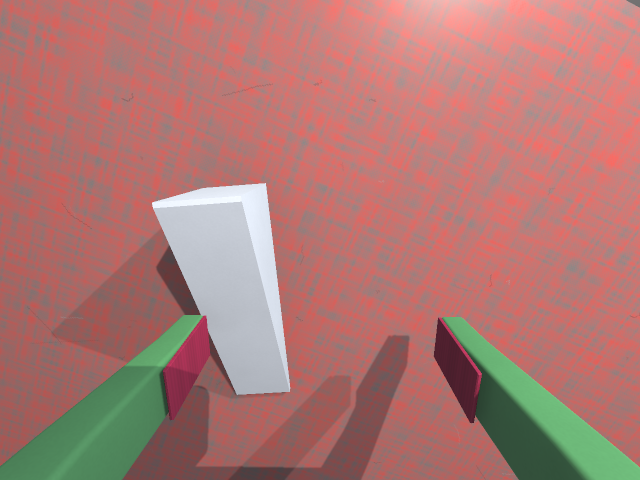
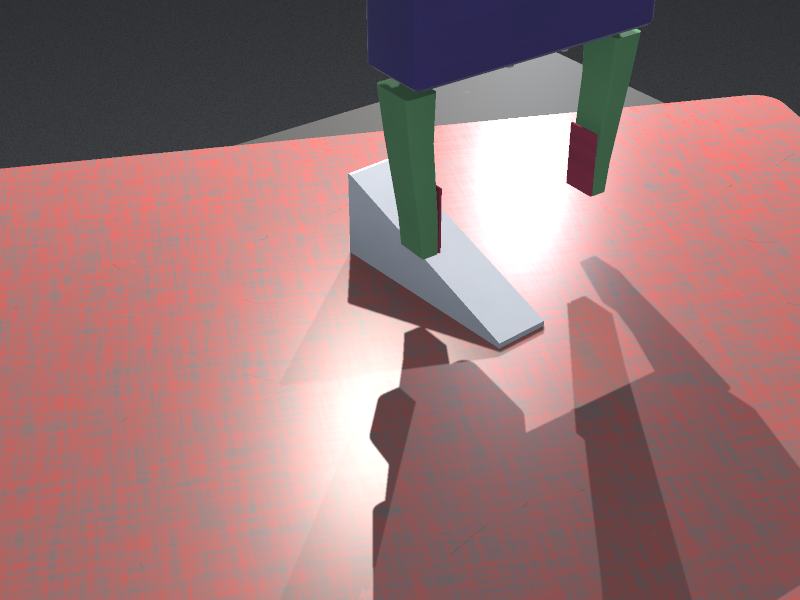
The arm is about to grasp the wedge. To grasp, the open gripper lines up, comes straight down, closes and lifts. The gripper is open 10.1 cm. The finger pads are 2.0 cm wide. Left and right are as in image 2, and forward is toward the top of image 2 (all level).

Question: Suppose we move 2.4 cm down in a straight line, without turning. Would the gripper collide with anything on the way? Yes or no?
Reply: Yes
